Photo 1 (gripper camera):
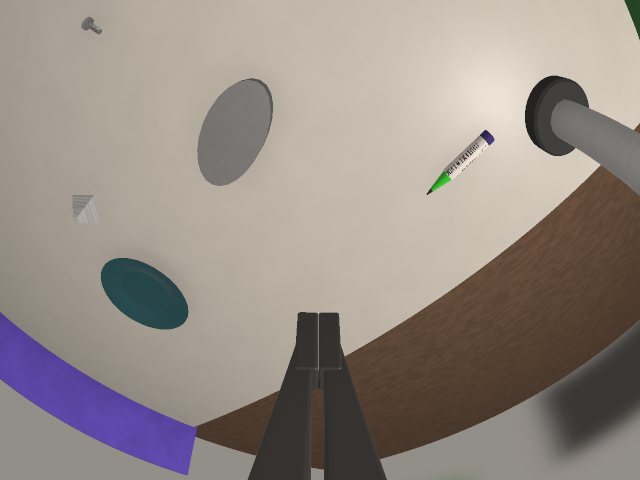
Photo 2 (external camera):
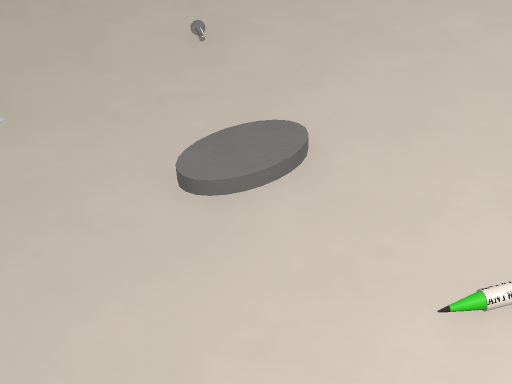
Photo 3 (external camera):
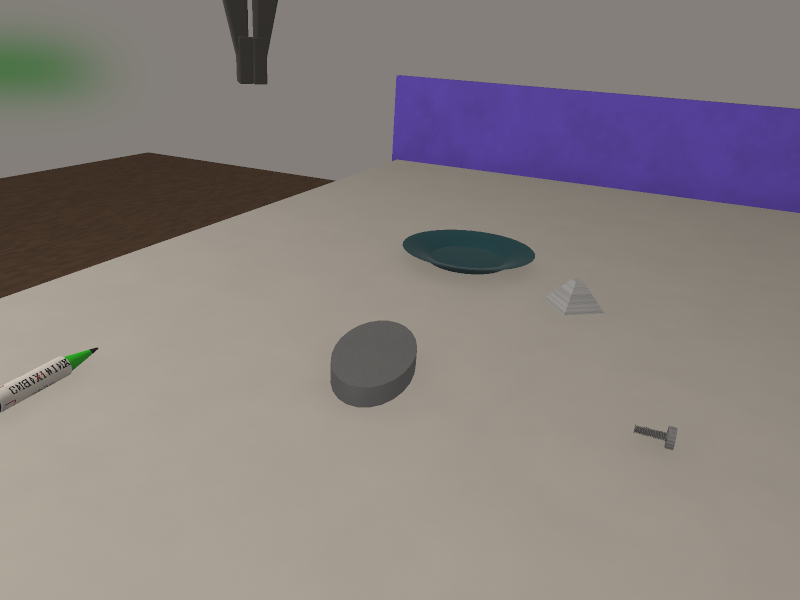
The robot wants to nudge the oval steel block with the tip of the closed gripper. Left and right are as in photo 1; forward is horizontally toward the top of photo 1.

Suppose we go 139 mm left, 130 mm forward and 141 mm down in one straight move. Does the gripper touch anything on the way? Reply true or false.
false
